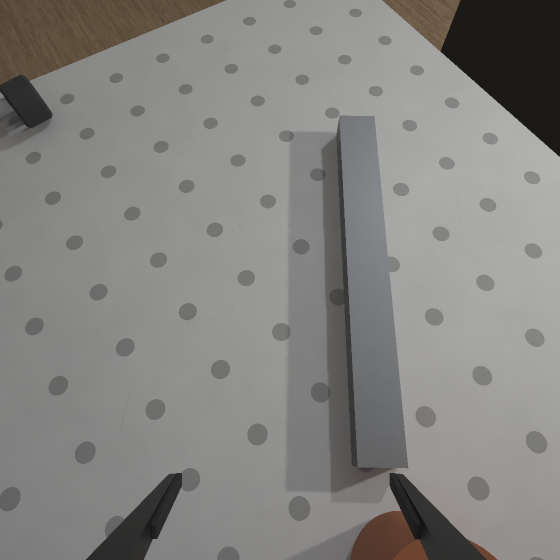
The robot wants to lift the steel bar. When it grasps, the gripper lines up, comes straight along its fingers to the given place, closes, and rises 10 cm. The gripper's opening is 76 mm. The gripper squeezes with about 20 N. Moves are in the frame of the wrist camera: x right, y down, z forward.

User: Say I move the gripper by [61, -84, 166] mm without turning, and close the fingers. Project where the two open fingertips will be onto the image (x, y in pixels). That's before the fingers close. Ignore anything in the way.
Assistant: [311, 265] and [409, 265]

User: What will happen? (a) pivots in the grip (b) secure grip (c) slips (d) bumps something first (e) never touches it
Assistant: b
